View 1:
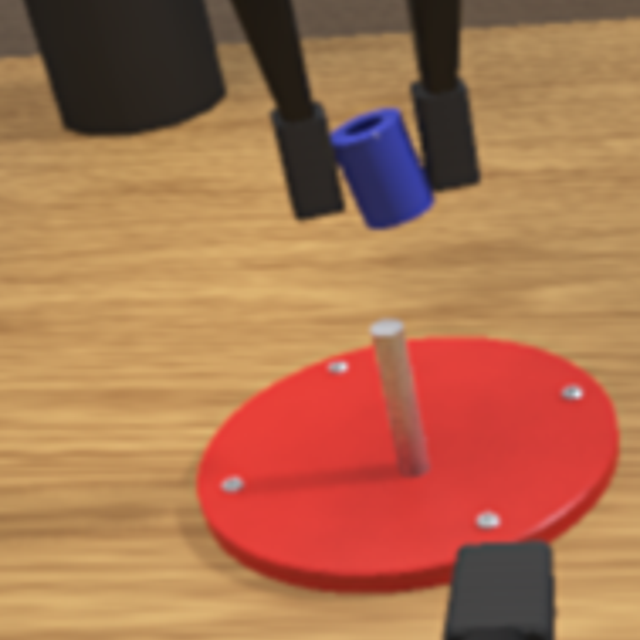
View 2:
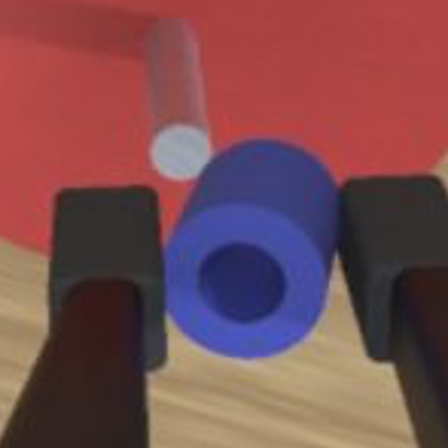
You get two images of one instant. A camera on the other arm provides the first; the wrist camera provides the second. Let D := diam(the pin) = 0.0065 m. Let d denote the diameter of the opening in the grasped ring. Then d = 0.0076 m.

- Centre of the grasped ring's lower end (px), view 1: [400, 212]
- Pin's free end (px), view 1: [386, 327]
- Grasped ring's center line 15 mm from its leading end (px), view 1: [369, 140]
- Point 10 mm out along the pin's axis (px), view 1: [377, 282]
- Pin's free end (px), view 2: [181, 152]
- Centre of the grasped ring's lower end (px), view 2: [266, 209]
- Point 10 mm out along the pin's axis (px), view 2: [185, 192]
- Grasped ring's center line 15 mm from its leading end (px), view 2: [245, 270]
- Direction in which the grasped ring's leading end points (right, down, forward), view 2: [0.21, -0.36, 0.91]
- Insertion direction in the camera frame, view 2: [0.00, -0.45, 0.89]
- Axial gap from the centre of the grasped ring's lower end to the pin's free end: 21.5 mm
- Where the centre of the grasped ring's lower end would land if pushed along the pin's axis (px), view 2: [248, 120]
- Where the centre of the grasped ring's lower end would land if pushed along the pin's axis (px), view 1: [418, 311]
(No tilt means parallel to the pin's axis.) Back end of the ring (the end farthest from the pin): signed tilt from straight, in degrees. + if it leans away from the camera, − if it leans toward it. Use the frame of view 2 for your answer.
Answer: -7°
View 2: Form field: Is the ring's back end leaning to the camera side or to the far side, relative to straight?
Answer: The back end leans 7° to the camera side.
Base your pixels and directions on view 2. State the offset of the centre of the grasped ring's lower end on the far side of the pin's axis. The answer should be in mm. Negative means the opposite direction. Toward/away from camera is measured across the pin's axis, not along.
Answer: -2.6
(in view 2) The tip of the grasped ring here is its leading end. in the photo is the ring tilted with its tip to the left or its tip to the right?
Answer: right
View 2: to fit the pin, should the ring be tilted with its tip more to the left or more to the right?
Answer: left
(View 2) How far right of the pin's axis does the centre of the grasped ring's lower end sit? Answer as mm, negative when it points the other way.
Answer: 7.7
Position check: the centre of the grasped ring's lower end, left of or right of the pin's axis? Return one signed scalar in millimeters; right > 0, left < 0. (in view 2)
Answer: 7.7
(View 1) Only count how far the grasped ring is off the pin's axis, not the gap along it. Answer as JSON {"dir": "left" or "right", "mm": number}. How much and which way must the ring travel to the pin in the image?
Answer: {"dir": "left", "mm": 6.9}
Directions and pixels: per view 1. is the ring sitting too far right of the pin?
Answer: yes
